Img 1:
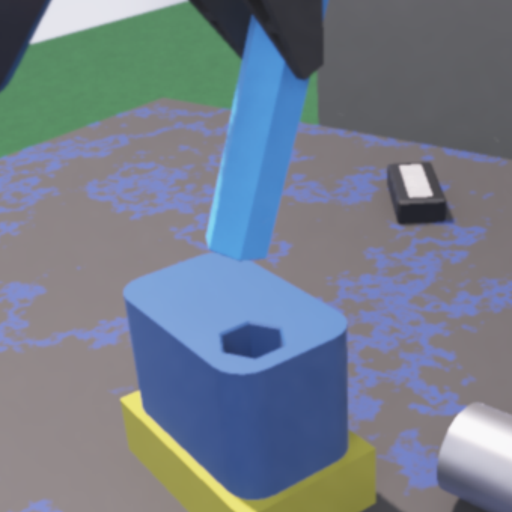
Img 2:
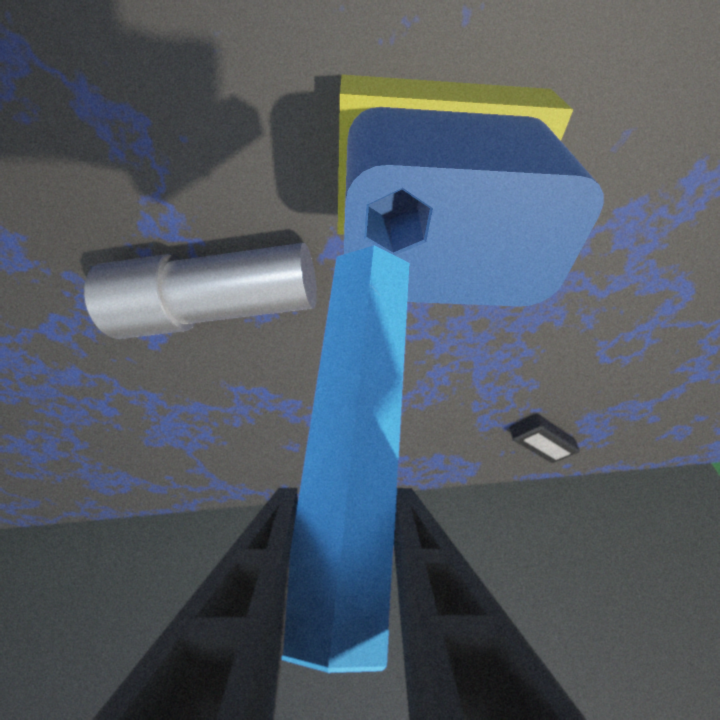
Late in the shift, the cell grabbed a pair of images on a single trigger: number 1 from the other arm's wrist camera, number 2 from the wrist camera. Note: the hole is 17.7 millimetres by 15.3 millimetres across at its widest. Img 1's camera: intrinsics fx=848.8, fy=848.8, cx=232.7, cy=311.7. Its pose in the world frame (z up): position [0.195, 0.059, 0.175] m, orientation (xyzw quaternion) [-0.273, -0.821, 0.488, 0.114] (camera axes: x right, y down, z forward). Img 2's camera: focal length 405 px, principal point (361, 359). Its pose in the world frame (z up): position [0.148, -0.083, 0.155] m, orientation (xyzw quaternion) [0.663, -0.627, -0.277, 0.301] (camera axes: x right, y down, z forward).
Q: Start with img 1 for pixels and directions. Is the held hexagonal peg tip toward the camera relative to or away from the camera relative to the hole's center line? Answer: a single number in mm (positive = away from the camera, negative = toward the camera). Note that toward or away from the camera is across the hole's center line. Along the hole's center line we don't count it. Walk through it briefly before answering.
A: Img 1: leading end at (235, 249), hole at (252, 339)
Img 2: leading end at (372, 271), hole at (397, 224)
Let g be the gap along the axis, d the offset away from img 1's camera, and s the offset to the right in img 1
s ≈ -2.2 mm
In img 1 it looks 20.7 mm out along the axis: 0.85 g + 0.53 d = 20.7
In img 2 it looks -5.9 mm across the axis (right is positive): 0.69 d - 0.73 s = -5.9
Solving: g = 31.1 mm, d = -10.9 mm
=> -10.9

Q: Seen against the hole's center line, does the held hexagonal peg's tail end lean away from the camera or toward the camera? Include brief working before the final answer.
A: If it were straight, the held hexagonal peg would be seen about 64° from end-on
It's seen about 69° from end-on
Its tail end leans 69 - 64 = 5° away from the camera, so its leading end points toward the camera
=> away

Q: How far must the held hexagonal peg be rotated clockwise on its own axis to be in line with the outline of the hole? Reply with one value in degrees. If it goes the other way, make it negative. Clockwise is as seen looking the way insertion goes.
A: 2

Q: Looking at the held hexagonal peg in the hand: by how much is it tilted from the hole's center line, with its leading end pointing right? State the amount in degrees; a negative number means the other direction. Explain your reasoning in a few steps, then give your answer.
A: Leading end at (235, 249)
30 mm back along its center line: (264, 119)
If it were straight, that would be at (224, 120)
The difference has a component of 40.0 px right
At about 4.74 px/mm, that's 40.0 / 4.74 = 8.4 mm
Its tail end leans asin(8.4 / 30) = 16° that way, so its leading end points left
=> -16
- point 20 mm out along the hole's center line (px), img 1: (246, 269)
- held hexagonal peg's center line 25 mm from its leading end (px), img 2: (359, 393)
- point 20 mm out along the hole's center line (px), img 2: (403, 271)
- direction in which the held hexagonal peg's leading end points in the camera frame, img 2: [0.10, -0.89, 0.44]
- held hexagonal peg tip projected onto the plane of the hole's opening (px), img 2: (368, 193)
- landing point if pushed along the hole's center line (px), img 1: (245, 363)
